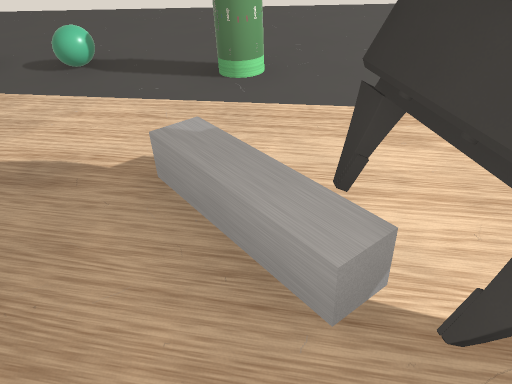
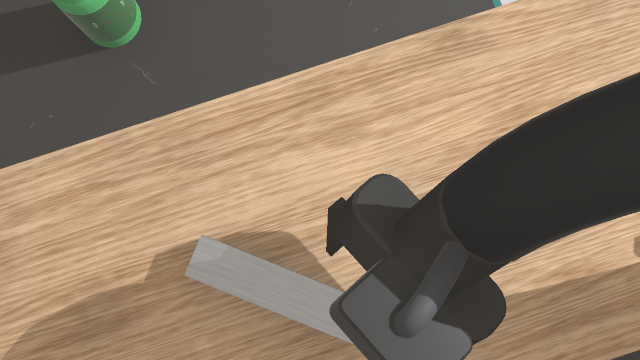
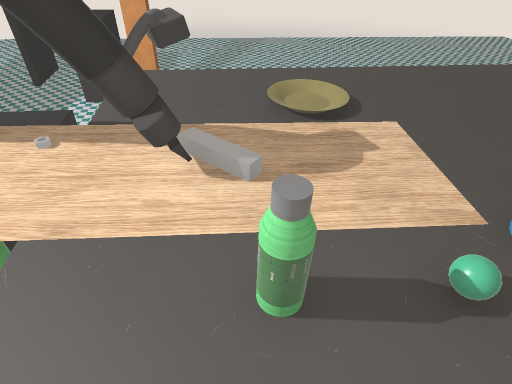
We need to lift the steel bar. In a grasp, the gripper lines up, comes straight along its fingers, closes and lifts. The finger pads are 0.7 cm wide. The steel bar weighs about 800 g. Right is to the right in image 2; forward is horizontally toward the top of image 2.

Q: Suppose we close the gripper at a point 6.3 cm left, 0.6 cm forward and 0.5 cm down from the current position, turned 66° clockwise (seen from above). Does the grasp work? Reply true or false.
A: true
